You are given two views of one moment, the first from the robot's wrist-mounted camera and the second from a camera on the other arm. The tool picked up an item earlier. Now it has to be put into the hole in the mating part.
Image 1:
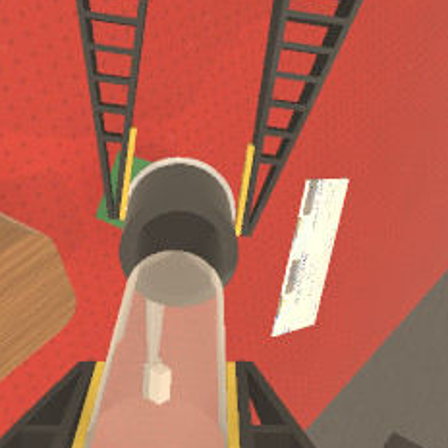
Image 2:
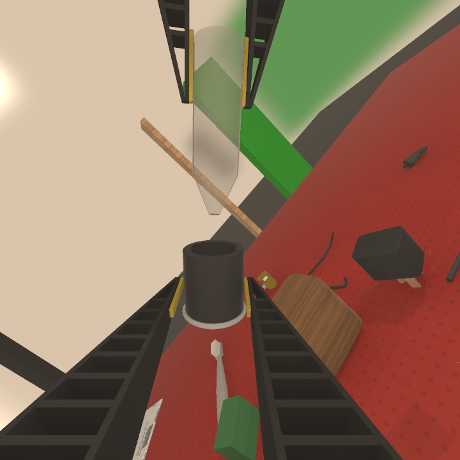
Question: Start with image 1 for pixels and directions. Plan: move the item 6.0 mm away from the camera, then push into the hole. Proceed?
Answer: Not yet. Swing the item's rear end 2 deg right, pivoting on its leading end. Then make that move, and push it straight in.
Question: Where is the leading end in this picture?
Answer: (178, 260)
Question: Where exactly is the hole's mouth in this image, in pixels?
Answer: (179, 254)
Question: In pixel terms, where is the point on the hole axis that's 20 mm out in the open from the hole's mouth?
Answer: (178, 286)
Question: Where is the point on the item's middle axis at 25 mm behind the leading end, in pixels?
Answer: (172, 309)
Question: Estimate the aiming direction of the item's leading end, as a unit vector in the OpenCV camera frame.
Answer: [0.02, -0.34, 0.94]
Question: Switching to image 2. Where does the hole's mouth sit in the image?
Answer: (213, 247)
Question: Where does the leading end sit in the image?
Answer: (214, 214)
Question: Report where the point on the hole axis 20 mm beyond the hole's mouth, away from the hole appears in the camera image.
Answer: (213, 209)
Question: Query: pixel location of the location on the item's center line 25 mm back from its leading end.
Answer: (215, 159)
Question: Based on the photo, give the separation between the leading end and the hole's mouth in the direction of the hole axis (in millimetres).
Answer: 18.4
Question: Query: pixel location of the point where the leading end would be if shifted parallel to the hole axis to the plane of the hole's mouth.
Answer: (214, 251)
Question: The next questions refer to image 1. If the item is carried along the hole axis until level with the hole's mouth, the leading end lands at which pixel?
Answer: (178, 233)
